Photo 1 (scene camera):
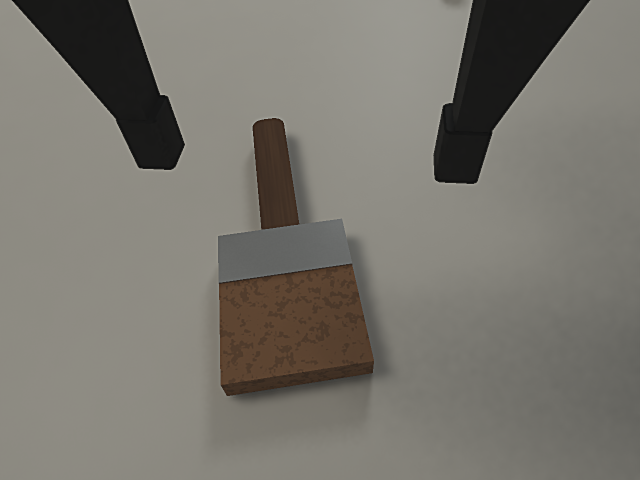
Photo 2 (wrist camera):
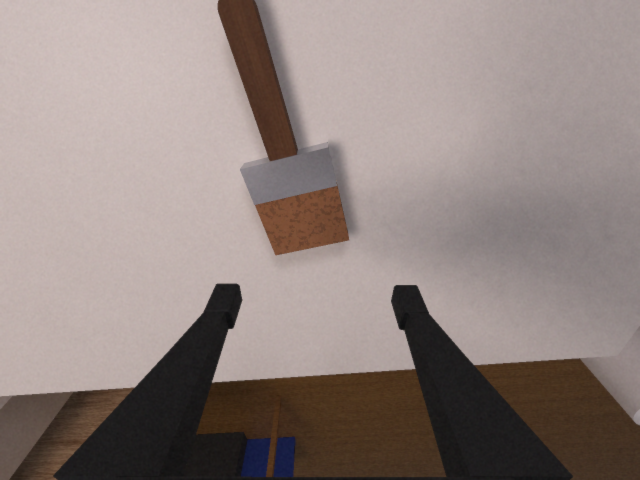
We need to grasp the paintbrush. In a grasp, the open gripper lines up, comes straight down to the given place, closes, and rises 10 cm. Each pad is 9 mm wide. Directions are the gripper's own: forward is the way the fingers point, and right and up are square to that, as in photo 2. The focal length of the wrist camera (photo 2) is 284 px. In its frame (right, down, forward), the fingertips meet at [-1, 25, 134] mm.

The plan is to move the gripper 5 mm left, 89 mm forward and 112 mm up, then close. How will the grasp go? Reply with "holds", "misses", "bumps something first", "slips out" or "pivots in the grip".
bumps something first
